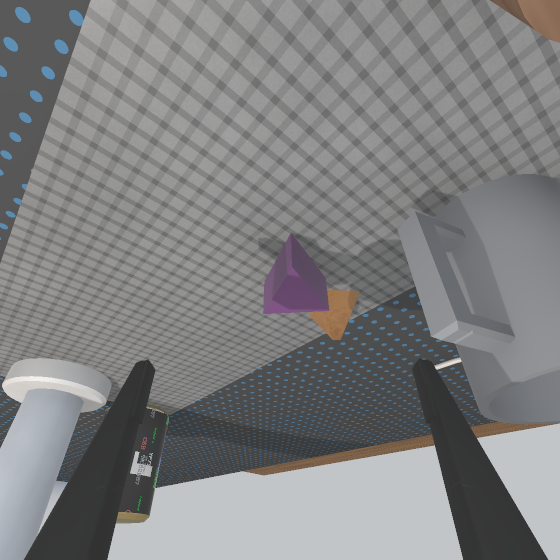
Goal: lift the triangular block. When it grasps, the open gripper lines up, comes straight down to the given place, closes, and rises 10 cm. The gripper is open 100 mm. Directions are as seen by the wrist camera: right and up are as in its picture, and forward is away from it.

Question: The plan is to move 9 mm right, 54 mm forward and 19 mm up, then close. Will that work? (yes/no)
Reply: no

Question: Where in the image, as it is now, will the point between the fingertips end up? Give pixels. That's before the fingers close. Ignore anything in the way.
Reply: [298, 304]

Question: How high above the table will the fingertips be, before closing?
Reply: 33 mm
